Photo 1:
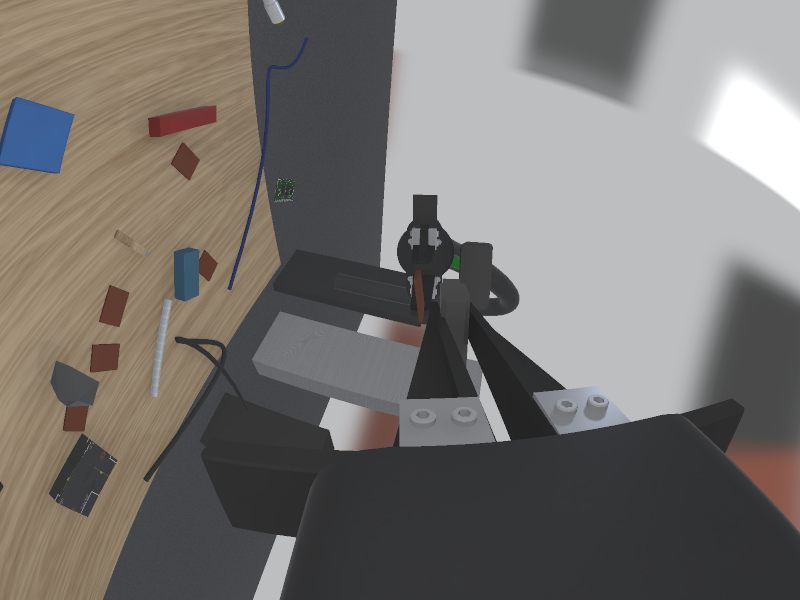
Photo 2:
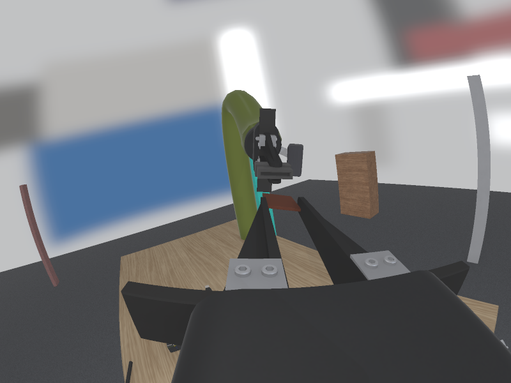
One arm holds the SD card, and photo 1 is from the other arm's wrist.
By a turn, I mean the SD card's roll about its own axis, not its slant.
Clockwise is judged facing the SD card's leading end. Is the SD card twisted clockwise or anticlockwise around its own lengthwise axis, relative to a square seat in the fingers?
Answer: anticlockwise

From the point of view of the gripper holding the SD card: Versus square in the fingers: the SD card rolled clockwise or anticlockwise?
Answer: clockwise
